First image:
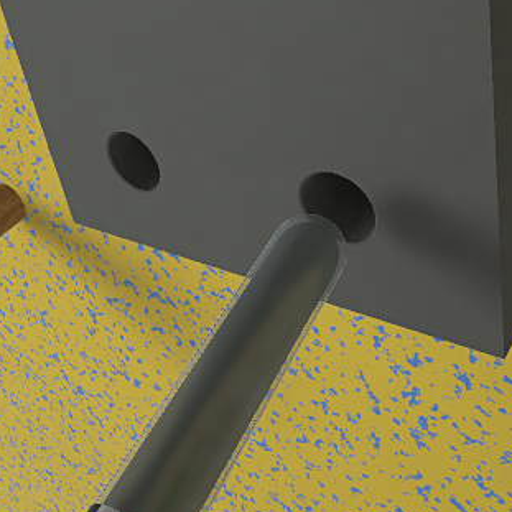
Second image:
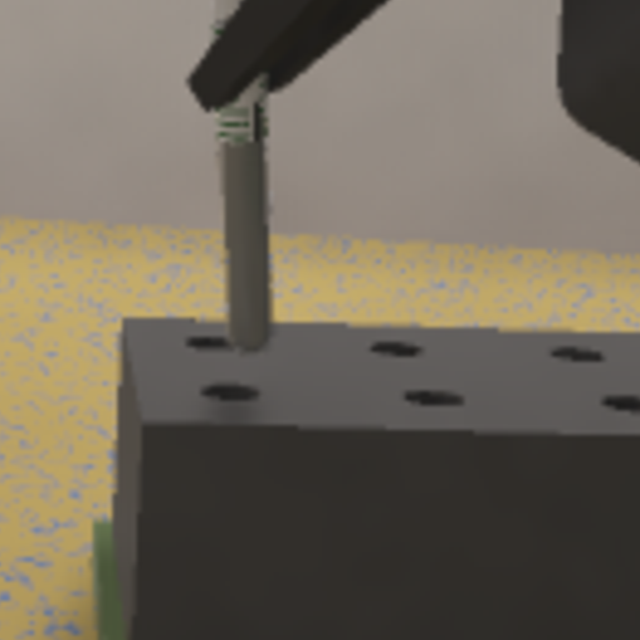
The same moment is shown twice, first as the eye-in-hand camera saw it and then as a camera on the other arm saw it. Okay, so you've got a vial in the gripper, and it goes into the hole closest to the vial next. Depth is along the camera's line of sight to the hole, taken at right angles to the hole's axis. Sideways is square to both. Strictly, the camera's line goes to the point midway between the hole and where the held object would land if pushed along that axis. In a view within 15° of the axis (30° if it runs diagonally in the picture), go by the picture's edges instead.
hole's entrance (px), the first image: (336,209)
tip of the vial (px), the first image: (323,227)
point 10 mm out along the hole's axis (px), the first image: (291,258)
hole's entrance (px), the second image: (230,392)
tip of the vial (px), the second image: (251,355)
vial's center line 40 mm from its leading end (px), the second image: (241,116)
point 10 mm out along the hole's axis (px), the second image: (234,333)
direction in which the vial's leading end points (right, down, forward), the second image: [0.05, 0.96, 0.29]
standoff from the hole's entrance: 6.9 mm
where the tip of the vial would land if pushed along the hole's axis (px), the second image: (249,397)
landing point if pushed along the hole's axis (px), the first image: (354,194)
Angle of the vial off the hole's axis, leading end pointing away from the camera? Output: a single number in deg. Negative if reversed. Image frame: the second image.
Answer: 6
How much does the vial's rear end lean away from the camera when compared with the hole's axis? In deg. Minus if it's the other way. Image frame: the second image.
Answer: -6
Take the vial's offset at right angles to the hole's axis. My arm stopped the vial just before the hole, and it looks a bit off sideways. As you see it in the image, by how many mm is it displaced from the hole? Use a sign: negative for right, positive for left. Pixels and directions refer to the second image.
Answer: -3.1 mm
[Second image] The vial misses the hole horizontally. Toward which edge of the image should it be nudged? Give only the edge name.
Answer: left
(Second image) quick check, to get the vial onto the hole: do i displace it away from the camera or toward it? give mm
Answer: away from the camera, 2.4 mm
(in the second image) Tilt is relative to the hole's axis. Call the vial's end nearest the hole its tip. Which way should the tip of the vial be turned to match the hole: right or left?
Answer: Left
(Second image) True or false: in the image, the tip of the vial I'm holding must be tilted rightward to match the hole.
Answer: False
